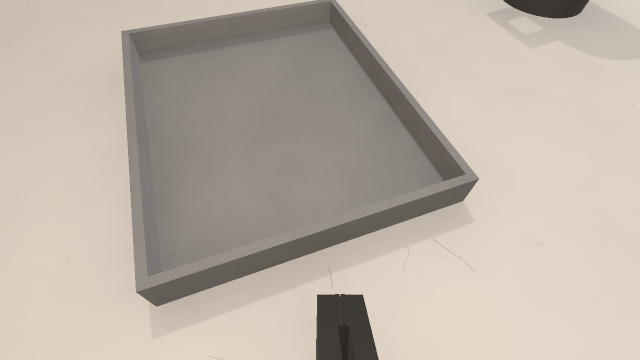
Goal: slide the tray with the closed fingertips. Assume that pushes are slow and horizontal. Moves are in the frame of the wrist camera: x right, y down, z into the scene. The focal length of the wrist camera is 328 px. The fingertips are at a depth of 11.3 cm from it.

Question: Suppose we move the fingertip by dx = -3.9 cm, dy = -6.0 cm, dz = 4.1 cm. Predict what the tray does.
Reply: It slides, and turns clockwise by about 10° (seen from above).

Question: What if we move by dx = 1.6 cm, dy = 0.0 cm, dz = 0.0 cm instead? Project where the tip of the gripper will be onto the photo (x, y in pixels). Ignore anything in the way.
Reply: (384, 320)
